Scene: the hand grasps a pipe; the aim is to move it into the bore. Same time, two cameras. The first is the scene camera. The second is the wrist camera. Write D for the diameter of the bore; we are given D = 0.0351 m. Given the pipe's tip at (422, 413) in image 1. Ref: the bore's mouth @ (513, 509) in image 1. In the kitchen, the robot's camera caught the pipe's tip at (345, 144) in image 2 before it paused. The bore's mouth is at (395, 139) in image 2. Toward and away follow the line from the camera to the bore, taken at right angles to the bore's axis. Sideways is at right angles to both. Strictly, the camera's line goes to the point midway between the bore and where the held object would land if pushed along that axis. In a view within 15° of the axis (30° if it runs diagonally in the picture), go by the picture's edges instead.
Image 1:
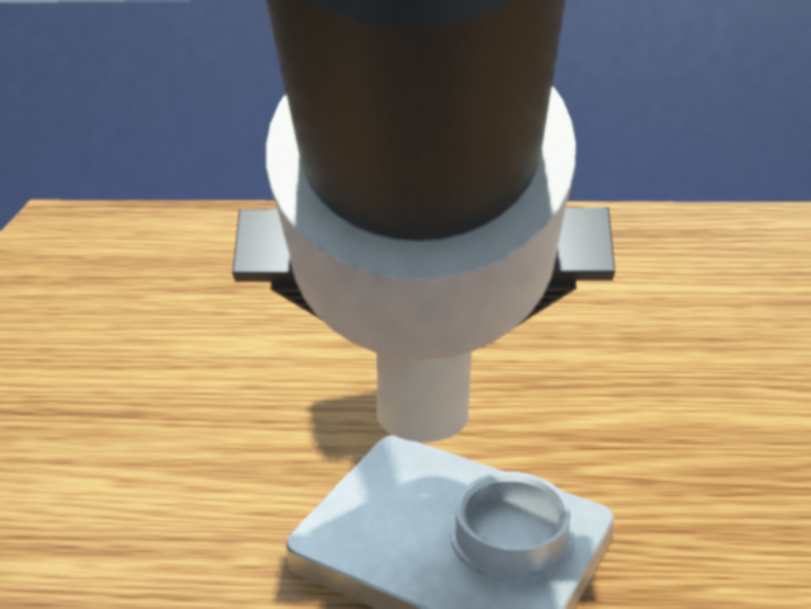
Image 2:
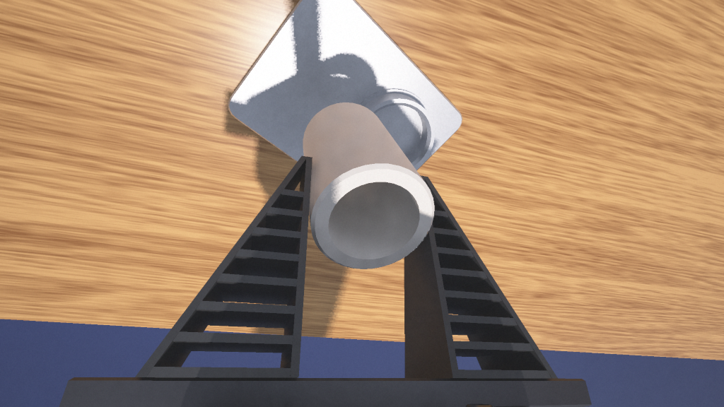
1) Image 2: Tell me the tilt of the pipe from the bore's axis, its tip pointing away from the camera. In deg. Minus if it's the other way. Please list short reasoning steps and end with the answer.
If it were straight, the pipe would be seen about 22° from end-on
It's seen about 23° from end-on
Its back end leans 23 - 22 = 1° farther from the camera, so its tip points closer to the camera
Final answer: -1
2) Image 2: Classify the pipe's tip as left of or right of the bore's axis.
left
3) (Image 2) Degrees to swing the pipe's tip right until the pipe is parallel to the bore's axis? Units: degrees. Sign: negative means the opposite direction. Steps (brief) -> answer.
Tip at (345, 144)
50 mm back along its center line: (371, 212)
If it were straight, that would be at (365, 212)
The difference has a component of 4.4 px right
At about 3.71 px/mm, that's 4.4 / 3.71 = 1.2 mm
Its back end leans asin(1.2 / 50) = 1° that way, so its tip points left
Final answer: 1
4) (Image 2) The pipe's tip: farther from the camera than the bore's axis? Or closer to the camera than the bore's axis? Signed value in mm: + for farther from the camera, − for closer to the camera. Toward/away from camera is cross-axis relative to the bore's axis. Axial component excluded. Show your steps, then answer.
Image 2: tip at (345, 144), bore at (395, 139)
Image 1: tip at (422, 413), bore at (513, 509)
Let g be the gap along the axis, d the offset away from image 2's camera, and s the offset to the right in image 2
s ≈ -20.8 mm
In image 2 it looks -9.7 mm out along the axis: 0.42 g + 0.9 d + 0.12 s = -9.7
In image 1 it looks 31.0 mm out along the axis: 0.75 g - 0.46 d + 0.47 s = 31.0
Solving: g = 38.5 mm, d = -25.9 mm
Final answer: -25.9
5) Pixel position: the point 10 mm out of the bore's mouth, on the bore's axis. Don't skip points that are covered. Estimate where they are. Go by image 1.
(513, 487)
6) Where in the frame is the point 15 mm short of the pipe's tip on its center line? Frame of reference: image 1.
(423, 378)
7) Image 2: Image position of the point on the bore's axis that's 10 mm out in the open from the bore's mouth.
(400, 147)
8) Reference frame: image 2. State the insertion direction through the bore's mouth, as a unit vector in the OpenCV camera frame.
[-0.15, -0.51, 0.85]
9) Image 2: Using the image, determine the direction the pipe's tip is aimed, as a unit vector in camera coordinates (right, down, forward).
[-0.18, -0.51, 0.84]
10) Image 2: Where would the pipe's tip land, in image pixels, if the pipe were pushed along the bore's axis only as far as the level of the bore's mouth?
(336, 115)
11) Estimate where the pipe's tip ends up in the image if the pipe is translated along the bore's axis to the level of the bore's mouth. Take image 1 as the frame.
(424, 497)
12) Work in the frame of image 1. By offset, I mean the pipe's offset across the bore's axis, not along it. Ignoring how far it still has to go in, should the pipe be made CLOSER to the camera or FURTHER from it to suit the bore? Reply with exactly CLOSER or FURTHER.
CLOSER
